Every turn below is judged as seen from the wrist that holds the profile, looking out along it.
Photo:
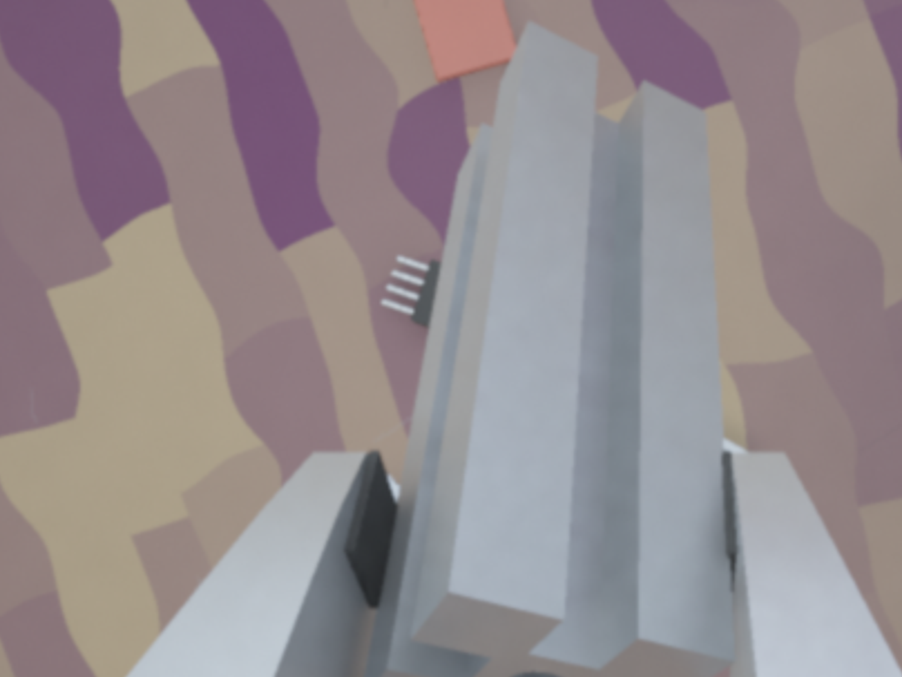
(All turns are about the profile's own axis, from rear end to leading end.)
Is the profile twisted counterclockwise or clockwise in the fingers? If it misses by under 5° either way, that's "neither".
clockwise

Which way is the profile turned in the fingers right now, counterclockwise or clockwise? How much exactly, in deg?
29° clockwise
